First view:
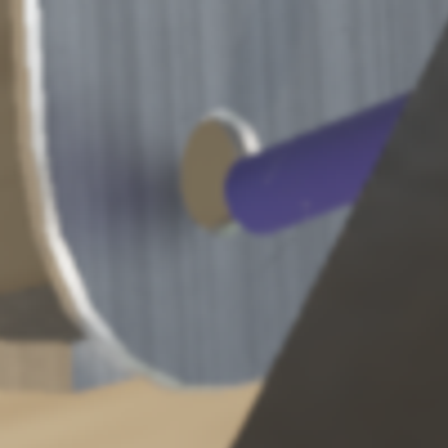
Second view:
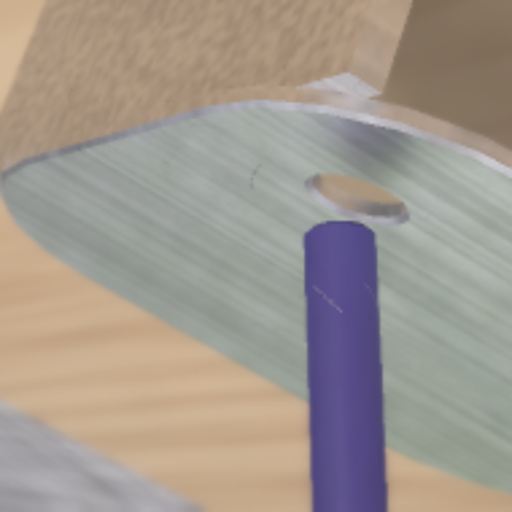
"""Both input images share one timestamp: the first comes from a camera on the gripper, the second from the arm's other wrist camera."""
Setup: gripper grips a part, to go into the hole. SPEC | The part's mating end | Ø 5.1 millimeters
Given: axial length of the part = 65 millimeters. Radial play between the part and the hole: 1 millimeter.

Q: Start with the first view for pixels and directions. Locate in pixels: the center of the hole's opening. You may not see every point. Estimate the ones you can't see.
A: (221, 173)
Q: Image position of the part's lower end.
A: (252, 197)
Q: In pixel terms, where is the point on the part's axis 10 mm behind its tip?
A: (355, 157)
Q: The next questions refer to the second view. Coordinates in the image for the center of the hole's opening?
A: (357, 199)
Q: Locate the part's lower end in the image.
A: (339, 231)
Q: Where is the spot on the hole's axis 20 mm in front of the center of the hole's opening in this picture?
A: (273, 460)
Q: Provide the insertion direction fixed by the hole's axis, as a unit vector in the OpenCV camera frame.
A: [0.34, -0.83, 0.45]
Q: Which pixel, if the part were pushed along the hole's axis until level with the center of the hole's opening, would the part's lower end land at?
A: (353, 189)
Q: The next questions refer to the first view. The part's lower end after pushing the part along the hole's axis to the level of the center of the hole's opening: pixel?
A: (210, 196)
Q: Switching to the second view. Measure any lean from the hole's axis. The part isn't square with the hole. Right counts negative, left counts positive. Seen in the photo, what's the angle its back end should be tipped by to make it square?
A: 19°
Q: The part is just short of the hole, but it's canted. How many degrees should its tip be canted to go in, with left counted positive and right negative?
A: -19°
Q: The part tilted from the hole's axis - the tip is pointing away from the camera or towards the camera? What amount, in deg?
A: 1 deg away
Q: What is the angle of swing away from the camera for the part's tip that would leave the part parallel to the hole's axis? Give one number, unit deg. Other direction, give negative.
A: -1
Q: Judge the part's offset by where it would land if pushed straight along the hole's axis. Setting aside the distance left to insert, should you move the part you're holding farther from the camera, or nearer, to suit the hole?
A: Farther
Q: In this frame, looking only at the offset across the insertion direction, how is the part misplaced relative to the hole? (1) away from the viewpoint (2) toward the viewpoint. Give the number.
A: 2
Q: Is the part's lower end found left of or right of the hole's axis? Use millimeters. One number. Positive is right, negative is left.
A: -1
